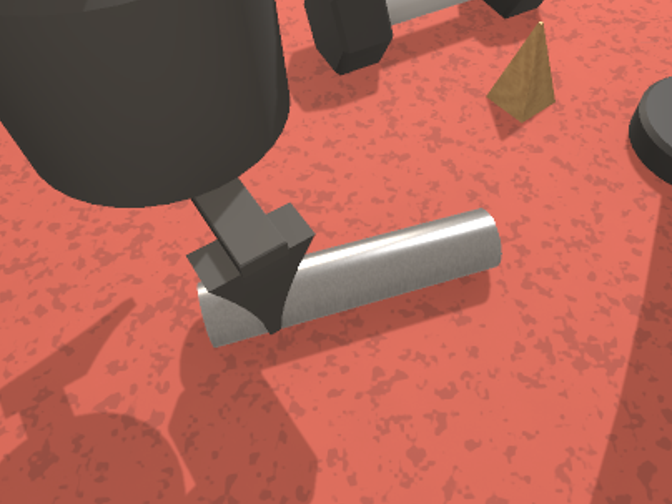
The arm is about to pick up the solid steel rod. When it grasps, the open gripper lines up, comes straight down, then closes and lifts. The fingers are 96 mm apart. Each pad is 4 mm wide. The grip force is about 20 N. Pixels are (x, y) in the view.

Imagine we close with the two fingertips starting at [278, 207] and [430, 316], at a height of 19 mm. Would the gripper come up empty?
Yes.
